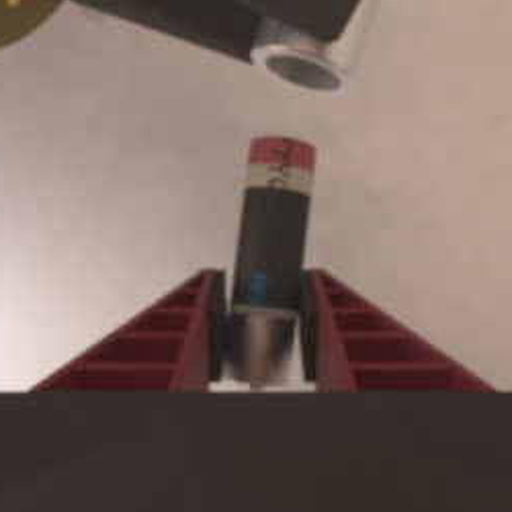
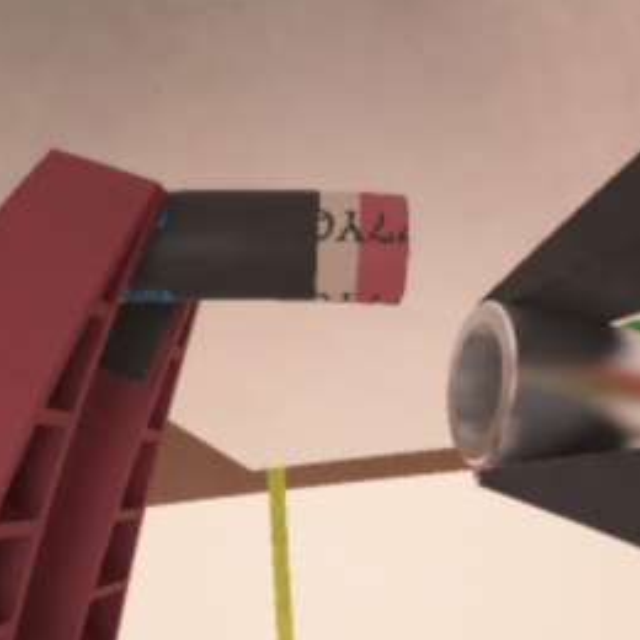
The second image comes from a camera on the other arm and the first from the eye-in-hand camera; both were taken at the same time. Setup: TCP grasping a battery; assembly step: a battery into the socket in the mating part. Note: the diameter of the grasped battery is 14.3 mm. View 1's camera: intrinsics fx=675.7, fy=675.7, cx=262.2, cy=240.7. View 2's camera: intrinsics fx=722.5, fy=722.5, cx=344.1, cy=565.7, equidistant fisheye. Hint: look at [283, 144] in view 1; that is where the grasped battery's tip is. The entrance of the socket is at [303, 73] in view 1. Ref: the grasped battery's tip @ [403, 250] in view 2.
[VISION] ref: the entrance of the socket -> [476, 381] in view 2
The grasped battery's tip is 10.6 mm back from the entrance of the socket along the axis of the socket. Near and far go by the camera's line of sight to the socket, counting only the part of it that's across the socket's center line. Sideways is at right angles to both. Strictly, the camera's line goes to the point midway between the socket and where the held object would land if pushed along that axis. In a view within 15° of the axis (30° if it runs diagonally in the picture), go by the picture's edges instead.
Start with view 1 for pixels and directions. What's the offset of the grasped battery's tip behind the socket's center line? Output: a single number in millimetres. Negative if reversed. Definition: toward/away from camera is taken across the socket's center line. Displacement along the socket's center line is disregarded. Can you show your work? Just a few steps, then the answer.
View 1: tip at [283, 144], socket at [303, 73]
View 2: tip at [403, 250], socket at [476, 381]
Let g be the gap along the axis, d the offset away from view 1's camera, and s the offset to the right in view 1
s ≈ 0.7 mm
In view 1 it looks 15.2 mm out along the axis: 0.95 g + 0.33 d = 15.2
In view 2 it looks -15.7 mm across the axis (down is positive): -0.99 d + 0.12 s = -15.7
Solving: g = 10.5 mm, d = 15.9 mm
So: 15.9
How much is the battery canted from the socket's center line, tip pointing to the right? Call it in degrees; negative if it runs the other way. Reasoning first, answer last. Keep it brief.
Tip at [283, 144]
50 mm back along its center line: [254, 382]
If it were straight, that would be at [210, 371]
The difference has a component of 44.9 px to the right
At about 4.87 px/mm, that's 44.9 / 4.87 = 9.2 mm
Its tail end leans asin(9.2 / 50) = 11° that way, so its tip points to the left
So: -11
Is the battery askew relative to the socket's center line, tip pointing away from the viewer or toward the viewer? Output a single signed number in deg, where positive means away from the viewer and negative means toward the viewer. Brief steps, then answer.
If it were straight, the battery would be seen about 77° from end-on
It's seen about 75° from end-on
Its tail end leans 77 - 75 = 2° toward the viewer, so its tip points away from the viewer
So: 2
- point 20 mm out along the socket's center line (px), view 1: [271, 172]
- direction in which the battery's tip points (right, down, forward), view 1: [0.12, -0.99, 0.11]
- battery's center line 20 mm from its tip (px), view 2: [242, 244]
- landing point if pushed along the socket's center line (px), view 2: [480, 263]
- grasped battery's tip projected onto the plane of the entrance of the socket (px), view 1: [298, 98]
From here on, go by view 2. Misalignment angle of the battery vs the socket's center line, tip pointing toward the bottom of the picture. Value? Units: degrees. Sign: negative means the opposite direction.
-4
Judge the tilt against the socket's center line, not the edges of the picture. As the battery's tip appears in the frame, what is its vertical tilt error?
Tip tilted up
